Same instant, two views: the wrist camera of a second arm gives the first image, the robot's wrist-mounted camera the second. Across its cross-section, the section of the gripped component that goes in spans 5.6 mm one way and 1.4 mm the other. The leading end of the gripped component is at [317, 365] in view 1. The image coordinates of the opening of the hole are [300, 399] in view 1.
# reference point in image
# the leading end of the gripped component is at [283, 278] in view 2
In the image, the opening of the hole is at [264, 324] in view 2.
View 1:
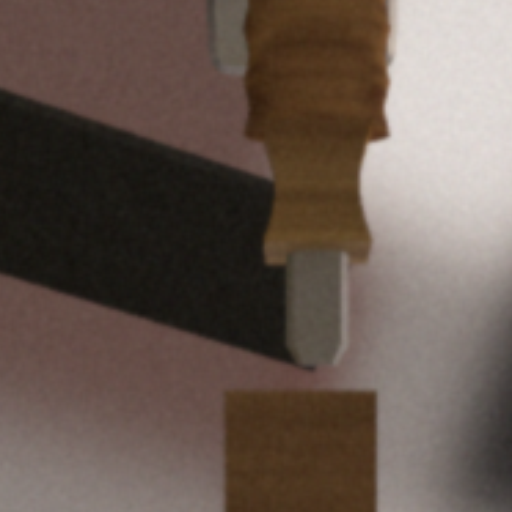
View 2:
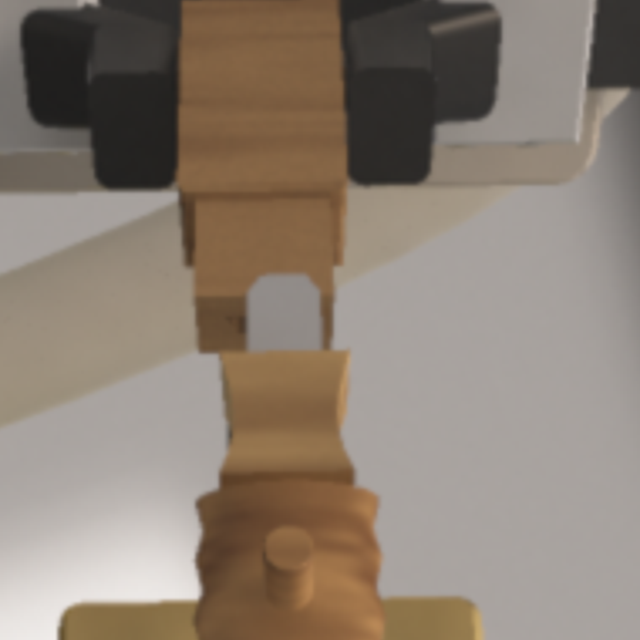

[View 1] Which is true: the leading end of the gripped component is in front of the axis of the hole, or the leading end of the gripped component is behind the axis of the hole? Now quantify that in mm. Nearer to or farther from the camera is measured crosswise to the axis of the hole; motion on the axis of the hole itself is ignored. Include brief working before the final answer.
View 1: tip at [317, 365], hole at [300, 399]
View 2: tip at [283, 278], hole at [264, 324]
Let g be the gap along the axis, d the offset away from view 1's camera, and s the offset to the right in view 1
s ≈ 1.4 mm
In view 1 it looks 3.0 mm out along the axis: 0.98 g - 0.18 d = 3.0
In view 2 it looks -3.5 mm out along the axis: 0.75 g - 0.66 d = -3.5
Solving: g = 5.1 mm, d = 11.1 mm
Answer: behind, 11.1 mm
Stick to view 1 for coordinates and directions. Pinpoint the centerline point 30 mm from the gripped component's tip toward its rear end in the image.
[316, 26]
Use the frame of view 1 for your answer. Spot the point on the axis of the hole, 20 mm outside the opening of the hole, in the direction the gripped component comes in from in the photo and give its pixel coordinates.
[300, 152]
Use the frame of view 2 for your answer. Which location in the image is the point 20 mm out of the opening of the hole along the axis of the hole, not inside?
[267, 517]
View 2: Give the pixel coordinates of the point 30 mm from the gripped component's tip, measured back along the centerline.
[289, 620]
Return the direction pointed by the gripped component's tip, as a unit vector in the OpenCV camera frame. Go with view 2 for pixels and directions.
[-0.01, -0.90, 0.43]
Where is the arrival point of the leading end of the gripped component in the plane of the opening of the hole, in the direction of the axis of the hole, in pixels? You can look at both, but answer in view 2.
[282, 230]
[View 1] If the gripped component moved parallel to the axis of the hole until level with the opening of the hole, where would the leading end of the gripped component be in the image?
[317, 421]
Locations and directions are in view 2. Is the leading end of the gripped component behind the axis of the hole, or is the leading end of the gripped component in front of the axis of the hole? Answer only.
in front
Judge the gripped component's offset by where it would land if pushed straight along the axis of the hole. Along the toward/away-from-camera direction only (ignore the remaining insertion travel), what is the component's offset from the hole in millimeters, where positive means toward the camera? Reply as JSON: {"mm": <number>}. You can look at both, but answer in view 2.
{"mm": 10.9}
